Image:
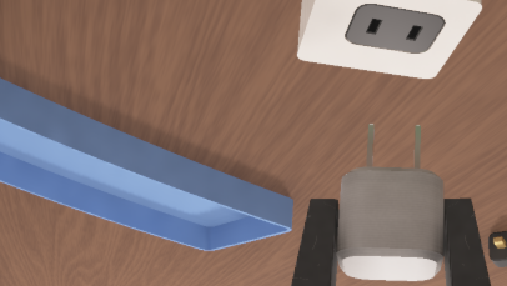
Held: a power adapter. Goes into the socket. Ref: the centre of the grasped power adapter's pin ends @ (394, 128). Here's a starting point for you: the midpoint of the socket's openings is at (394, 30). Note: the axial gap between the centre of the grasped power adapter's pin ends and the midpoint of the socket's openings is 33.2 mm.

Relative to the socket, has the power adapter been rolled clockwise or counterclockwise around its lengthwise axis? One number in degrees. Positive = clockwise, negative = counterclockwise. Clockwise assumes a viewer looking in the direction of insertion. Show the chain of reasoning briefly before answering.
Across its tip, its midline runs from (368, 128) to (420, 129)
Matched to the socket, that would run from (369, 124) to (418, 132)
So it's rolled about 17° counterclockwise
=> -17
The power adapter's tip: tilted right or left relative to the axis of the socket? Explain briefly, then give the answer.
Tip at (394, 128)
30 mm back along its center line: (390, 232)
If it were straight, that would be at (395, 233)
The difference has a component of 4.3 px left
At about 3.89 px/mm, that's 4.3 / 3.89 = 1.1 mm
Its back end leans asin(1.1 / 30) = 2° that way, so its tip points right
=> Right
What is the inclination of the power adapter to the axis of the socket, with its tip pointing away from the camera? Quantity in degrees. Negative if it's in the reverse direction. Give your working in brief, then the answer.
If it were straight, the power adapter would be seen about 64° from end-on
It's seen about 63° from end-on
Its back end leans 64 - 63 = 1° closer to the camera, so its tip points farther from the camera
=> 1
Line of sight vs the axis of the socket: 55 degrees
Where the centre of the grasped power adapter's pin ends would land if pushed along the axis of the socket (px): (393, 29)
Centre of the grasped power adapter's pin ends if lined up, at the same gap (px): (395, 129)
